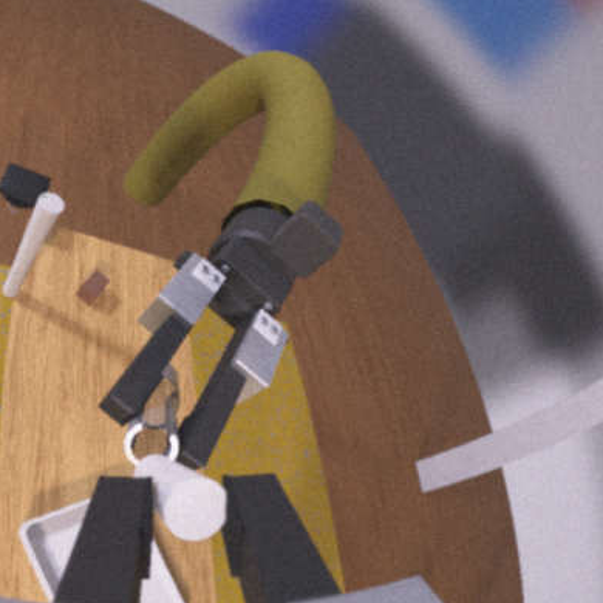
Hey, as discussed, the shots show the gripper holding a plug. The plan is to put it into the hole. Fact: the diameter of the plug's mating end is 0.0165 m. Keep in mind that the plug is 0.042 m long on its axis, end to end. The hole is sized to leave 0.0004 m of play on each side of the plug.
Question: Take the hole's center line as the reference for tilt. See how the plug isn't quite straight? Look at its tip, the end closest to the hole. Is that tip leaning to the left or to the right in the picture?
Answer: Left
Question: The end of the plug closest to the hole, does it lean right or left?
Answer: It leans left.
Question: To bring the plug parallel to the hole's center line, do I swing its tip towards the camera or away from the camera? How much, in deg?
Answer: towards, 16°
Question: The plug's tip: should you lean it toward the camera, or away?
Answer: toward
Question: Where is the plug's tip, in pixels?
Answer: (155, 475)
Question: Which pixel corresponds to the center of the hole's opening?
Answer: (150, 446)
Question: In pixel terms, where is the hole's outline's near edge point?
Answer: (152, 427)
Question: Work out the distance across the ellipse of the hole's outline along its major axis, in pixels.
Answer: 42 px
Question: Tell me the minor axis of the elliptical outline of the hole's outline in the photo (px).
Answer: 37 px
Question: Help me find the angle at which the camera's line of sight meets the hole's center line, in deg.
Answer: 24°
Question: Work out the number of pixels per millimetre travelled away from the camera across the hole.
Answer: 2.2
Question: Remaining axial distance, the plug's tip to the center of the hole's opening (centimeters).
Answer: 2.6 cm
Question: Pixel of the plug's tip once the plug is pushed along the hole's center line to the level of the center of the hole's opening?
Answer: (157, 447)
